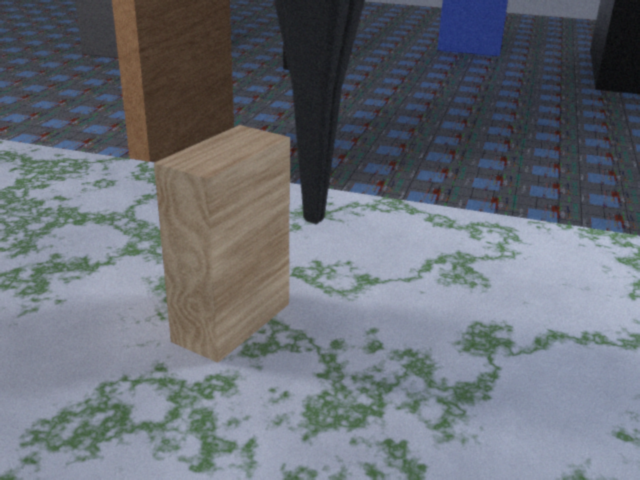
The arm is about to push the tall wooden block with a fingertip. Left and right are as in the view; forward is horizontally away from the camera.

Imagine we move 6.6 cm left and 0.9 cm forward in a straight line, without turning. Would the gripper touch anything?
Yes
